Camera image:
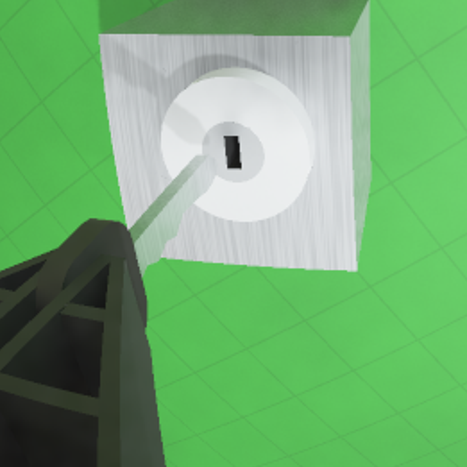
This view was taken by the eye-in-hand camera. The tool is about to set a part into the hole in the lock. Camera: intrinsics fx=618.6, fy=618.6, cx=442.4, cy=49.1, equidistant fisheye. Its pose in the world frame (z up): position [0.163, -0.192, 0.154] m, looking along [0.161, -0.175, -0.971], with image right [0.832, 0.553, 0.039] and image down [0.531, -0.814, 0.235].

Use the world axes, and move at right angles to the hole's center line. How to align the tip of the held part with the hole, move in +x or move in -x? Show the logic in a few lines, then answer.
Move right ≈ 2.6 mm, along [0.83, 0.55, 0.00]
Move down in the image ≈ 0.0 mm, along [0.55, -0.83, 0.00]
x: 2.6 × 0.83 + 0.0 × 0.55 = 2.2 mm
Final answer: +x

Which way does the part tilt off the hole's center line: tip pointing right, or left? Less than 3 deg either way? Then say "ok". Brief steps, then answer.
Tip at (210, 164)
30 mm back along its center line: (139, 251)
If it were straight, that would be at (147, 252)
The difference has a component of 7.5 px left
At about 6.46 px/mm, that's 7.5 / 6.46 = 1.2 mm
Its tail end leans asin(1.2 / 30) = 2° that way, so its tip points right
Final answer: ok

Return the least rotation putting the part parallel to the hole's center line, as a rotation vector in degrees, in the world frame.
[-1, 2, 0]

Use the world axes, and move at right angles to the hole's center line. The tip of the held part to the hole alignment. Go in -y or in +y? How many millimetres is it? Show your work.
Move right ≈ 2.6 mm, along [0.83, 0.55, 0.00]
Move down in the image ≈ 0.0 mm, along [0.55, -0.83, 0.00]
y: 2.6 × 0.55 + 0.0 × -0.83 = 1.4 mm
Final answer: +y, 1.4 mm

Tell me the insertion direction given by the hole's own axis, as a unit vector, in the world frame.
[0.00, 0.00, -1.00]
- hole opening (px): (232, 152)
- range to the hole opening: 11.7 cm
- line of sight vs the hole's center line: 29 deg
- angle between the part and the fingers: 0 deg
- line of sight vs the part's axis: 32 deg
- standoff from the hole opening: 5.6 mm
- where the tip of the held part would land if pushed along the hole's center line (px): (219, 152)
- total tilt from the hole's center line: 2 deg
